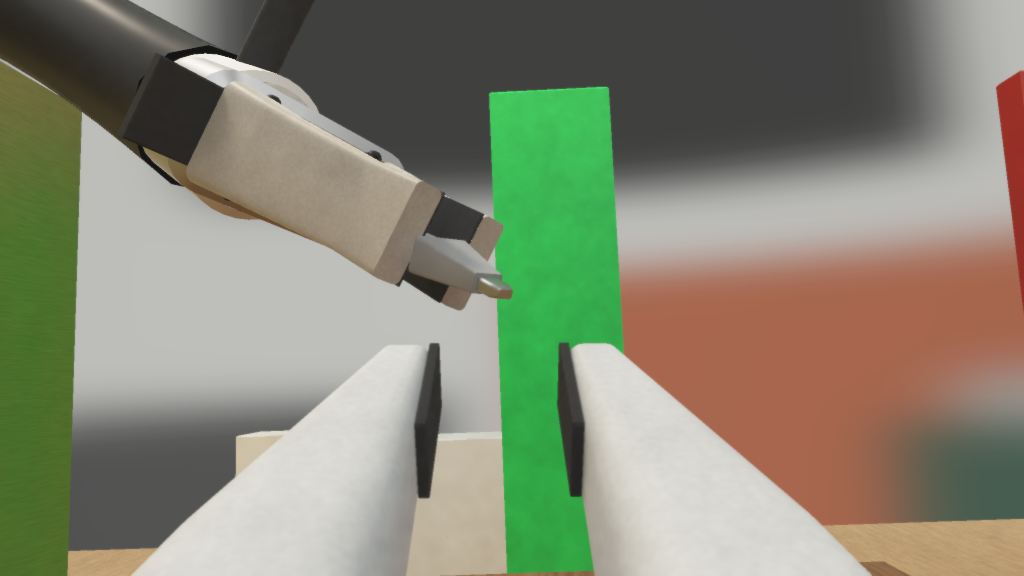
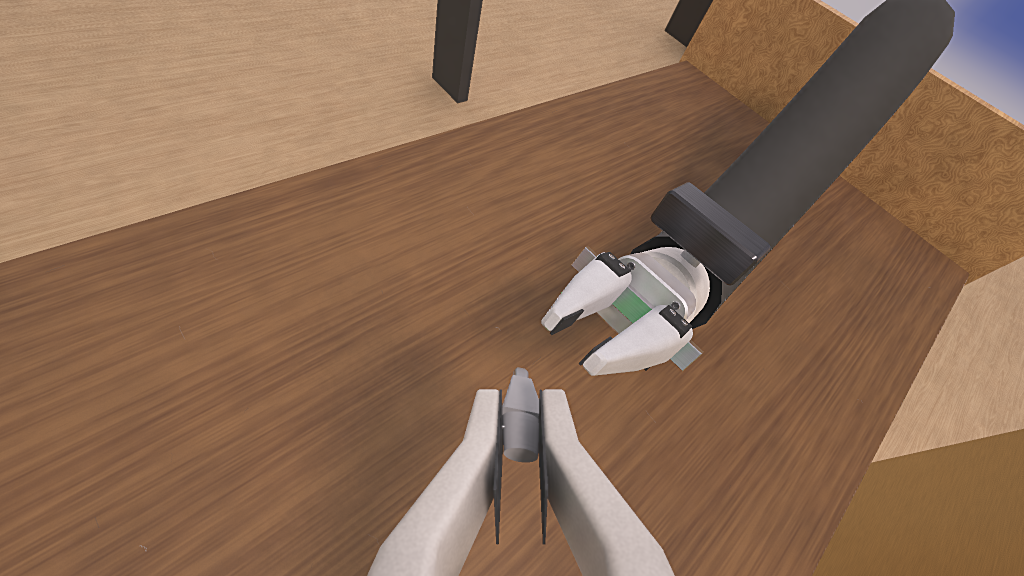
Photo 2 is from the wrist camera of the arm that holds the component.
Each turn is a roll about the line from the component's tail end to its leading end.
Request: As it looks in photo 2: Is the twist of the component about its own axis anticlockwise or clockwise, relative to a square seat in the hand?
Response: Clockwise
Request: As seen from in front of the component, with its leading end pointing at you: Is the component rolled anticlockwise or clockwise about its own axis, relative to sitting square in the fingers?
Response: Anticlockwise
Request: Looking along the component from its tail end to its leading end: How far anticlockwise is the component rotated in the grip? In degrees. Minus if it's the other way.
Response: -15.5
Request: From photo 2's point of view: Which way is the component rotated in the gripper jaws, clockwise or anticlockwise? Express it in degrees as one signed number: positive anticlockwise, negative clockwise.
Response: -15.5
